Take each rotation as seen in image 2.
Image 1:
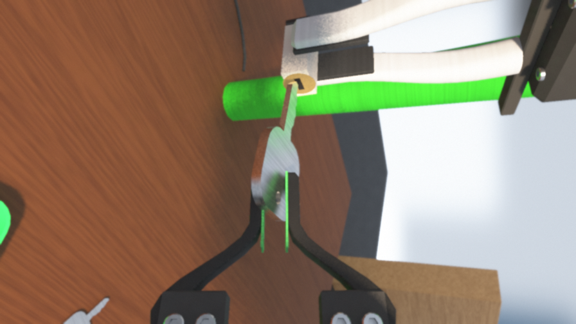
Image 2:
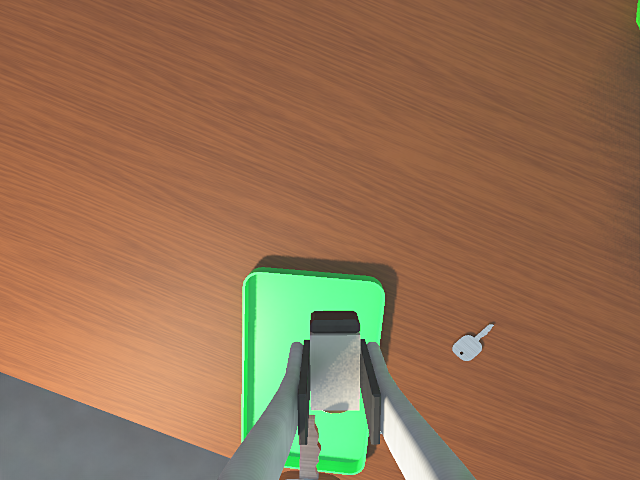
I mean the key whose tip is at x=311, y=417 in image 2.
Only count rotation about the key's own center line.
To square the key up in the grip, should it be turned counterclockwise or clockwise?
counterclockwise

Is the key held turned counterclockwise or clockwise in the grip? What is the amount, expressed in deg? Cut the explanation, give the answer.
22 degrees clockwise
